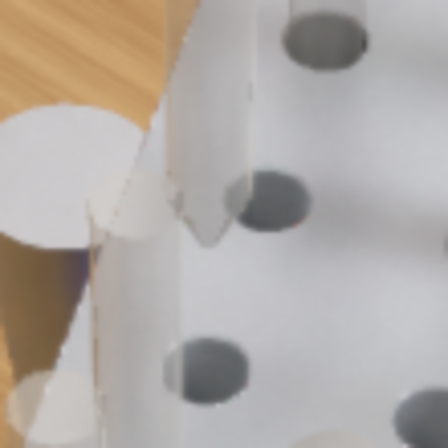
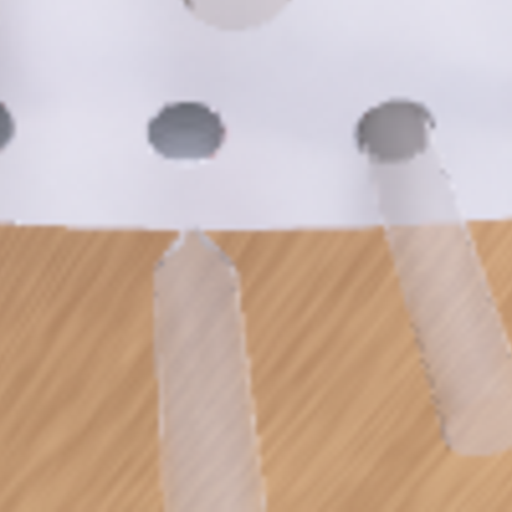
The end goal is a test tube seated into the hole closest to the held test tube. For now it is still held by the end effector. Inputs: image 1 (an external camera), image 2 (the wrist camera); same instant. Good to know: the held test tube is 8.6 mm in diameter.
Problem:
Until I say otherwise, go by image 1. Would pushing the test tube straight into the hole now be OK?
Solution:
Yes. It's lined up and straight, so push it straight in.
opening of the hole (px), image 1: (206, 369)
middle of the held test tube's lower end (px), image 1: (208, 240)
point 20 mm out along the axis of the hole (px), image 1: (206, 244)
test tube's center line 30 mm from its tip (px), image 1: (209, 34)
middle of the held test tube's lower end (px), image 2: (191, 233)
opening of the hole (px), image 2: (186, 134)
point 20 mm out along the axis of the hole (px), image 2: (193, 232)
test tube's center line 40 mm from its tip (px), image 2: (213, 495)
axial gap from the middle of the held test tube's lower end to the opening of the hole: 20 mm
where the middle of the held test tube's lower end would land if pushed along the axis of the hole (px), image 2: (184, 133)
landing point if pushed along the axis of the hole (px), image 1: (207, 367)
